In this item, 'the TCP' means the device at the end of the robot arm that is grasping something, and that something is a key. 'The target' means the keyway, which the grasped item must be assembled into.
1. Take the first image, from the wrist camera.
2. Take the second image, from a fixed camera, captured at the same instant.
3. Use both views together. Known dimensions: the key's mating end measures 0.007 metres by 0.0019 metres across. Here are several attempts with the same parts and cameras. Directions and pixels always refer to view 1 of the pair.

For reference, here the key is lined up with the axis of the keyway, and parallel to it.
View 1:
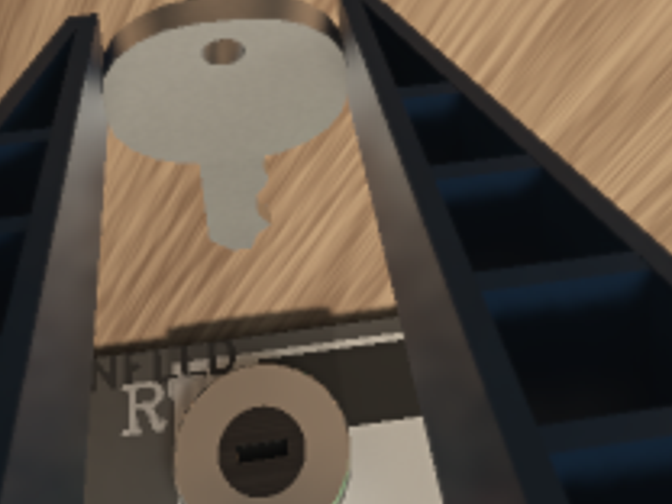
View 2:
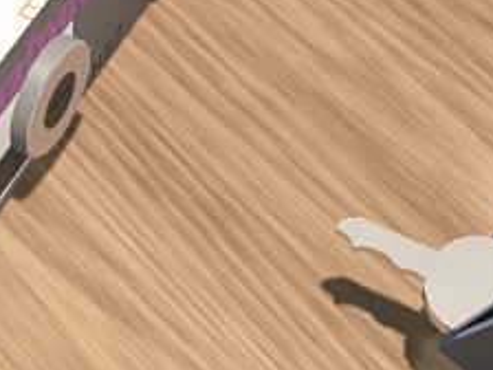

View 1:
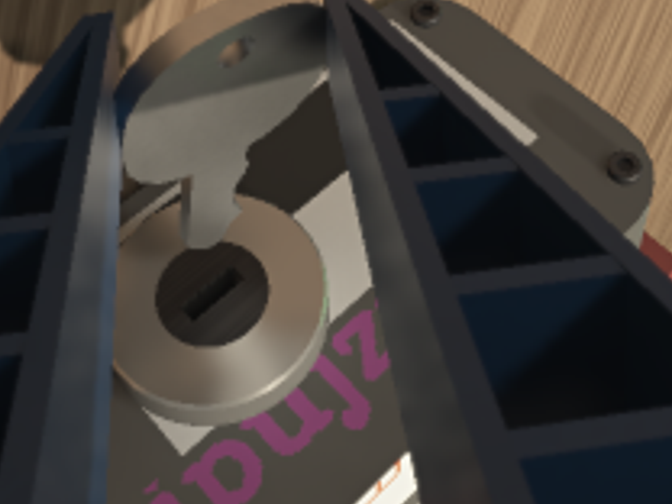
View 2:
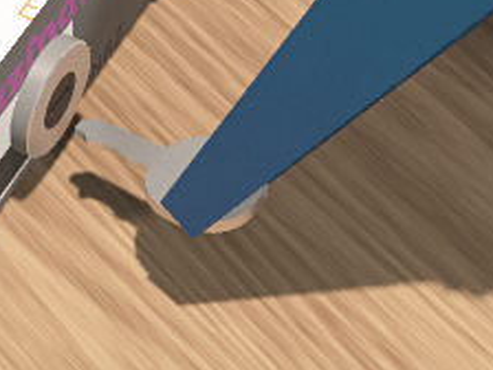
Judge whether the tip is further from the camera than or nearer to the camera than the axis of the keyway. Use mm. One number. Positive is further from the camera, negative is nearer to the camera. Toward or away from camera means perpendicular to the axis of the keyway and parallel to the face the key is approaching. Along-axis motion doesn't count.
+4
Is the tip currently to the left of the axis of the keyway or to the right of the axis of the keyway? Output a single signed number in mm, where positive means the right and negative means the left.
+1
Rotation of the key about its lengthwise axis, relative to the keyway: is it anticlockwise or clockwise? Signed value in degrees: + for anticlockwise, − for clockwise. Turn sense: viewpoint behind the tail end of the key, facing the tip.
-8
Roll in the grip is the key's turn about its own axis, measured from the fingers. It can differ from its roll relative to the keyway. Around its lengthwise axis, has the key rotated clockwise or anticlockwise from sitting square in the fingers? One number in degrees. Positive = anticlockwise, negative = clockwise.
+27

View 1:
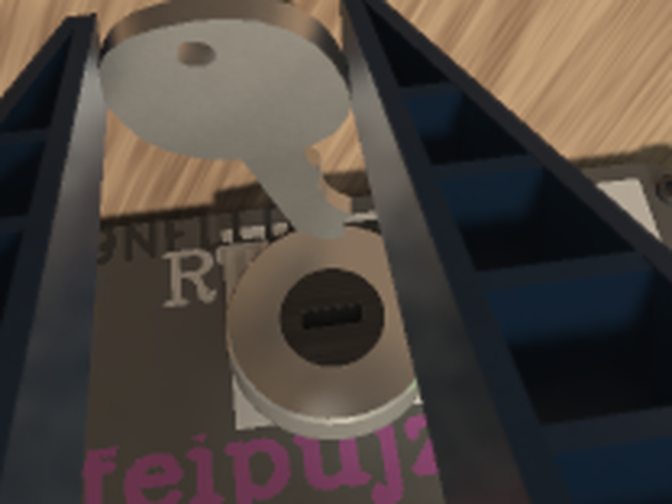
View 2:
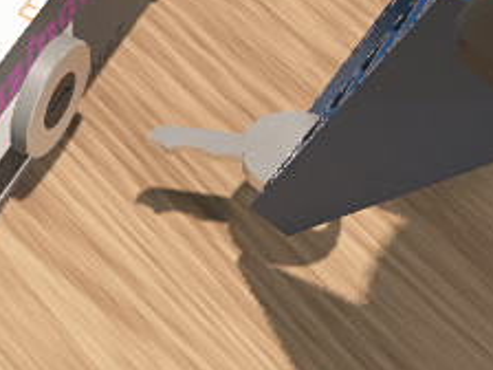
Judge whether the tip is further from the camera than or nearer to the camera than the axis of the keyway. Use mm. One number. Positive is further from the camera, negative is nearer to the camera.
-1
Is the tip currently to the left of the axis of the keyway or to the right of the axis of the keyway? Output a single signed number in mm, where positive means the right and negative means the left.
+1
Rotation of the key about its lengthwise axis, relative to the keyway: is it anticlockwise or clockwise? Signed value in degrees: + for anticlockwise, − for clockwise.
-10
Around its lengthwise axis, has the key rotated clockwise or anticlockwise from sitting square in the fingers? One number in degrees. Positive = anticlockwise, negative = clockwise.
-10

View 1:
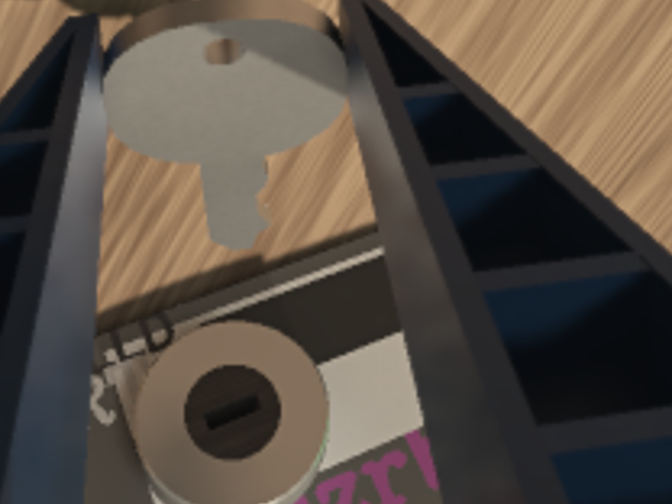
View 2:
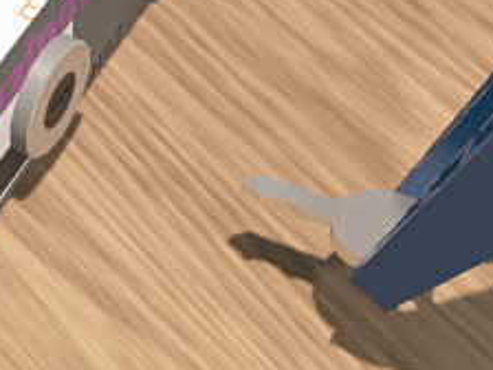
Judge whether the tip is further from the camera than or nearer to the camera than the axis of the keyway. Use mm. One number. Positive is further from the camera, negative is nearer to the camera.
0
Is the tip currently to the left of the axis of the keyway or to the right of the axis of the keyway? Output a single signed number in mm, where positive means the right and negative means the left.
0
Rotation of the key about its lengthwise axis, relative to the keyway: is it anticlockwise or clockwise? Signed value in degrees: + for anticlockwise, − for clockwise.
-17
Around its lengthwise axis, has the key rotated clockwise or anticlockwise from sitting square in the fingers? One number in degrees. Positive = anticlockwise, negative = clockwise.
0

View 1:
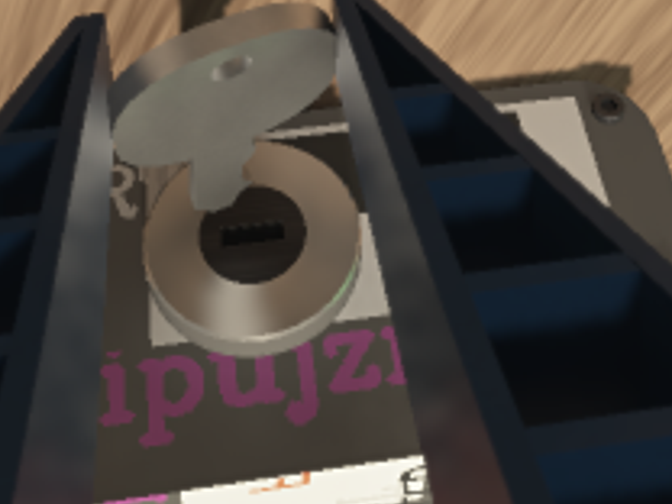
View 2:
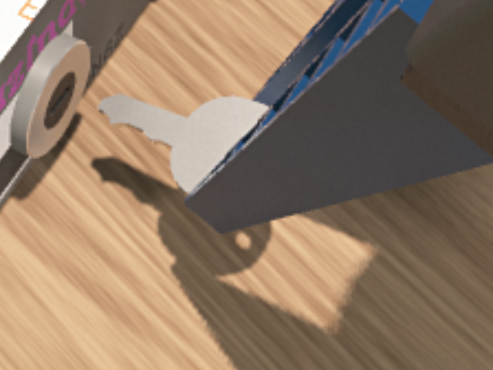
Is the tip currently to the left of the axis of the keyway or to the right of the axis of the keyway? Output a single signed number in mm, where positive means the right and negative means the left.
-3
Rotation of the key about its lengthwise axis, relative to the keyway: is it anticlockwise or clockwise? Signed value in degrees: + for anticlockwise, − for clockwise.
+17
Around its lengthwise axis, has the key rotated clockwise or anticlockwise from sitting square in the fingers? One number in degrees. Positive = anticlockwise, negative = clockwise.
+16

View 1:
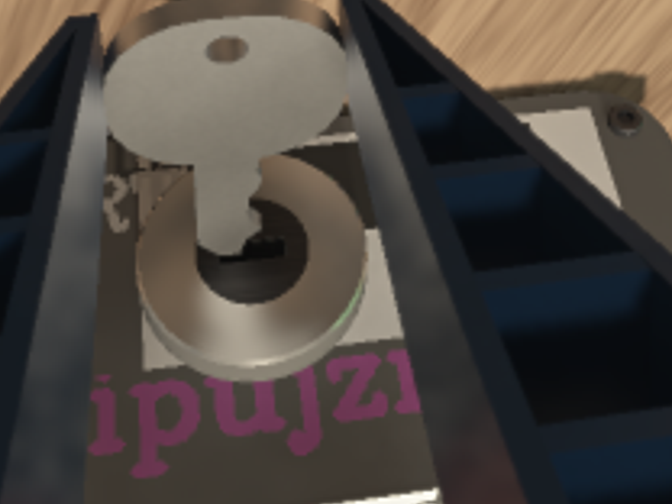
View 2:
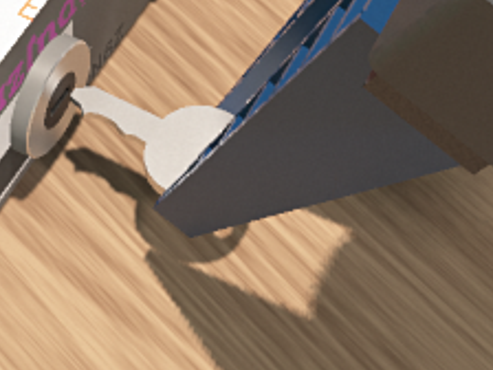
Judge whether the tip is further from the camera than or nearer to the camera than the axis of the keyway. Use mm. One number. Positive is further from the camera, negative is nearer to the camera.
0
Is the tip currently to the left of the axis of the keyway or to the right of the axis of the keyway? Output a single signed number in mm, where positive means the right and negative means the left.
-3
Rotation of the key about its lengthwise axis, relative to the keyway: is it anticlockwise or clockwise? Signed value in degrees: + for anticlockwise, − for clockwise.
+1
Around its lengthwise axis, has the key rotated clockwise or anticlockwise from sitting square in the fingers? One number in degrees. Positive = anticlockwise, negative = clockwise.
+1
